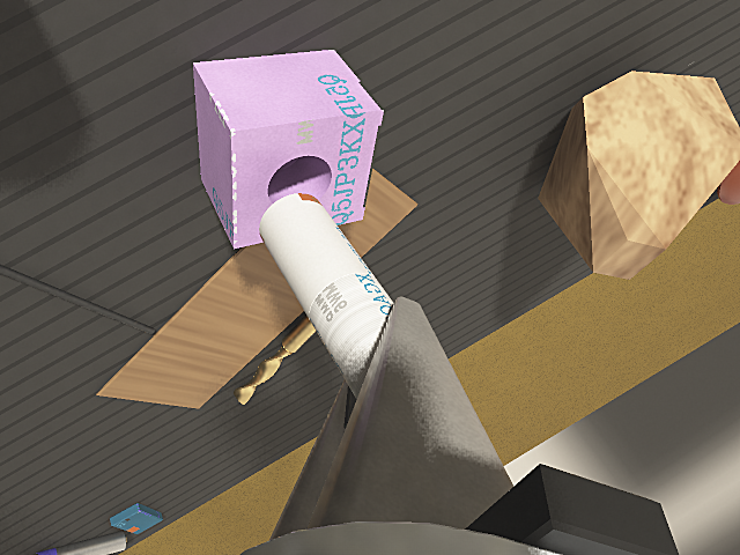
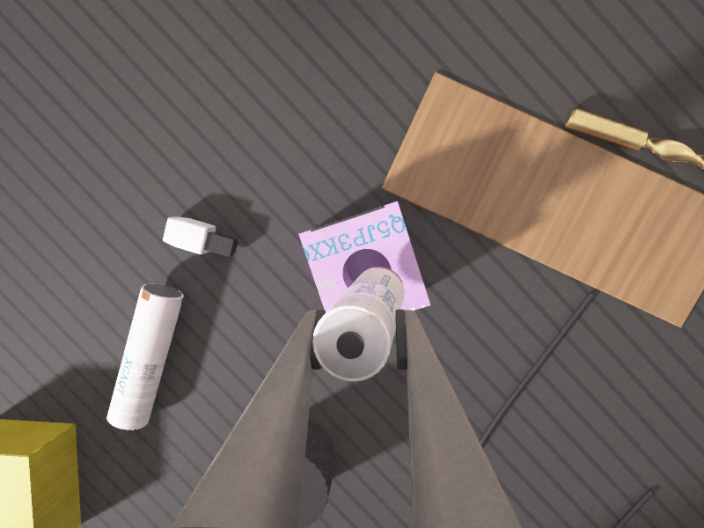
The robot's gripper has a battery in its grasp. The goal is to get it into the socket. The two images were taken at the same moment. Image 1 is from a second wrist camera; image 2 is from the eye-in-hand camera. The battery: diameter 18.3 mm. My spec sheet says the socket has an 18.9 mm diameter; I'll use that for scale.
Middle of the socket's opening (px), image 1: (300, 184)
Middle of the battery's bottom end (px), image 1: (291, 221)
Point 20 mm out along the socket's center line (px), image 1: (330, 232)
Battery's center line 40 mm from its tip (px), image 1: (360, 326)
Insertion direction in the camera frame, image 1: [-0.45, -0.71, 0.55]
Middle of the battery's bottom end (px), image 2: (379, 291)
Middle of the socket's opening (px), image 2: (367, 273)
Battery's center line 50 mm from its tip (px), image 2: (359, 327)
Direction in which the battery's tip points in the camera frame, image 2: [0.16, -0.13, 0.98]
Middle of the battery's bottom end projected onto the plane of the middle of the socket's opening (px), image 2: (380, 286)
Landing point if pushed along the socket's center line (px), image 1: (277, 197)
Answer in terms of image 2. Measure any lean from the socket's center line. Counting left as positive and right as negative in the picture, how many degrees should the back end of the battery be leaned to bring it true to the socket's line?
-4°
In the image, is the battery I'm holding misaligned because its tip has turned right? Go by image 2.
Yes
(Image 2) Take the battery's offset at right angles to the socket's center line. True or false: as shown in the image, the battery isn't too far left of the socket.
True
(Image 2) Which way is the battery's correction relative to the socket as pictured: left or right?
Left
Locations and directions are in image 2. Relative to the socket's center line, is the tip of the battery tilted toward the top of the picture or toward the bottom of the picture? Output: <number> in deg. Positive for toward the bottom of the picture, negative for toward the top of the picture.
0
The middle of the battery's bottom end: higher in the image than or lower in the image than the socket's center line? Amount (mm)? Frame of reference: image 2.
Lower, 5 mm
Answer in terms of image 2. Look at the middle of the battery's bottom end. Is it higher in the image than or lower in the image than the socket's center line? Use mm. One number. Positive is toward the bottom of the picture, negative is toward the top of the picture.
5
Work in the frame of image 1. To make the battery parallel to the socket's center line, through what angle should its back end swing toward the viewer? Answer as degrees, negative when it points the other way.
-3
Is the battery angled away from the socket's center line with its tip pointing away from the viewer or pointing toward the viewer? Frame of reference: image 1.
Away
